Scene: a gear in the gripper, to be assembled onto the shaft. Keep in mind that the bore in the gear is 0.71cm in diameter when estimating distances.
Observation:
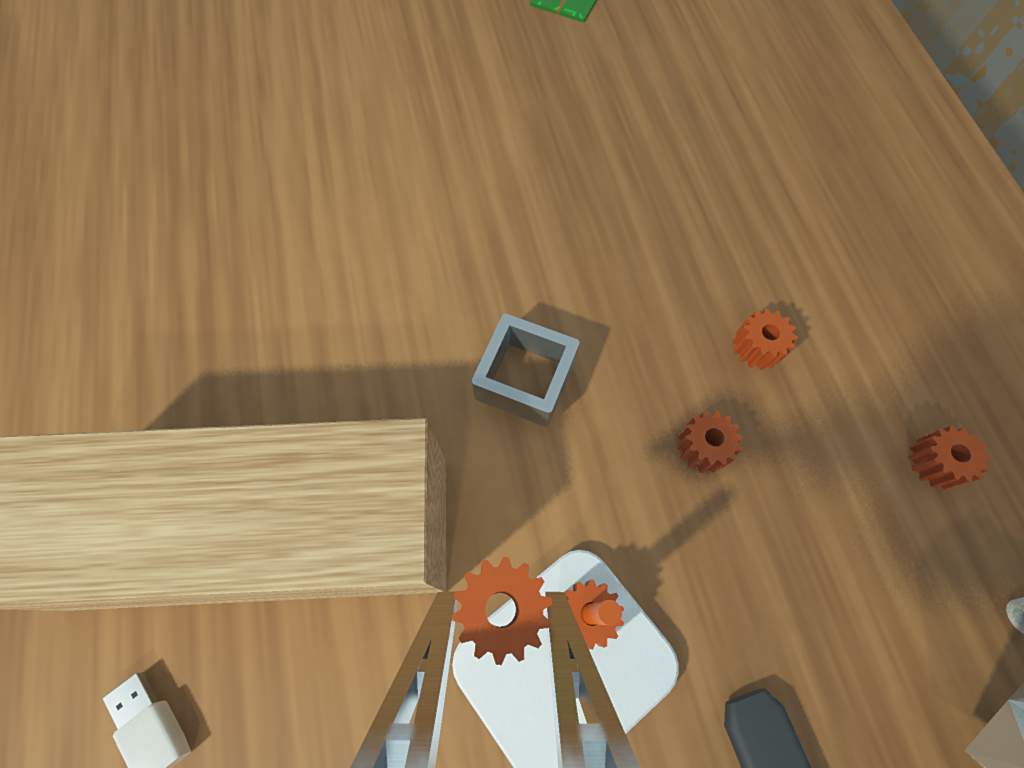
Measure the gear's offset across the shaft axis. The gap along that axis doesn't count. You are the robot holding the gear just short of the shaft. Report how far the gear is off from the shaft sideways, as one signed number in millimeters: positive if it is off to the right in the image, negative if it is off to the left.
-28.3 mm
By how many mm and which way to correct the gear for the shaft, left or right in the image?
28.3 mm right
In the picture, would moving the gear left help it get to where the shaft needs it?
No
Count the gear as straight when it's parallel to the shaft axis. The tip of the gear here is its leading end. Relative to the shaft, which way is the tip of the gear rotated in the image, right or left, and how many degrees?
Left, 3 degrees
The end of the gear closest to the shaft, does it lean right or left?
It leans left.
